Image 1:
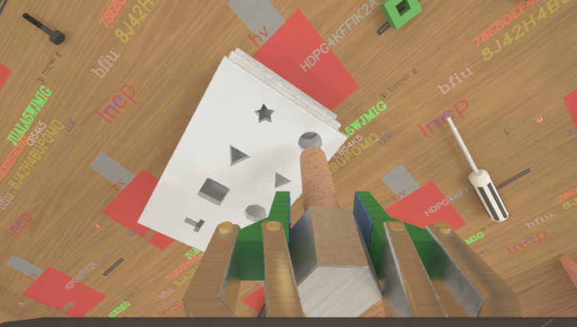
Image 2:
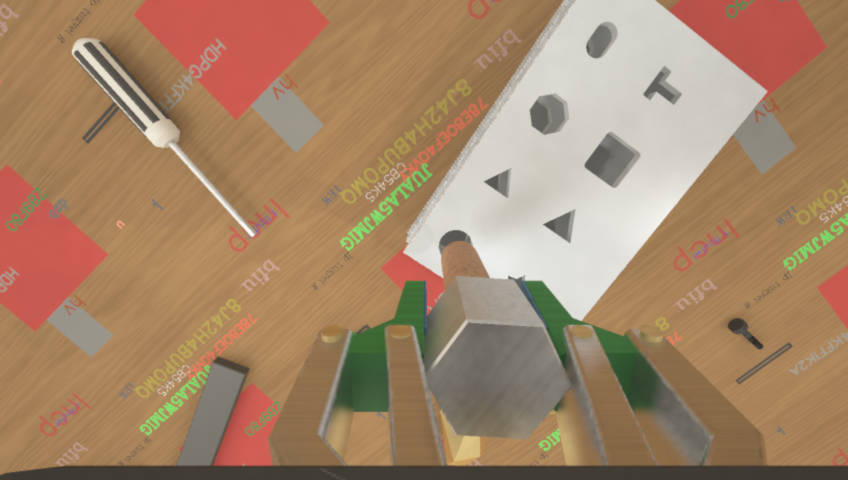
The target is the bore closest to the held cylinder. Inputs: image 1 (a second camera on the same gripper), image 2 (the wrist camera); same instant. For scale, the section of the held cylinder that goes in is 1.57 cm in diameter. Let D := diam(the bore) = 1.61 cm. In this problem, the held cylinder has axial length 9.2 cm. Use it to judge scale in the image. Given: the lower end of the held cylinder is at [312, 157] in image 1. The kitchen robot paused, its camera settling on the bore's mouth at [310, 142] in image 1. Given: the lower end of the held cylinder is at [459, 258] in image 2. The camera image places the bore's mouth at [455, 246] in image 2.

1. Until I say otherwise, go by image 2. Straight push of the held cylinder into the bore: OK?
Yes. It's lined up and straight, so push it straight in.
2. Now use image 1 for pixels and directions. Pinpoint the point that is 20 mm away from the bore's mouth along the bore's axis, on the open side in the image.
[312, 156]
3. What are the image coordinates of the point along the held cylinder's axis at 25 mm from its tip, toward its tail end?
[316, 179]
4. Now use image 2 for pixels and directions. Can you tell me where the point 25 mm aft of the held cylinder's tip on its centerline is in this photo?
[465, 276]
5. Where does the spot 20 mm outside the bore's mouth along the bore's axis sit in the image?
[459, 257]
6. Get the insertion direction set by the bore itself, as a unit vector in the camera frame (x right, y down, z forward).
[0.00, -0.22, 0.98]
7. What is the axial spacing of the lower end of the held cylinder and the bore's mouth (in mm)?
20.7
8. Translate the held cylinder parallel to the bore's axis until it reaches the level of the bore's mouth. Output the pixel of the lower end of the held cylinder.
[455, 246]
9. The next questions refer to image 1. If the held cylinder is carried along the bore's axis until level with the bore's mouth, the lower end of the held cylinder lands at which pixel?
[310, 142]
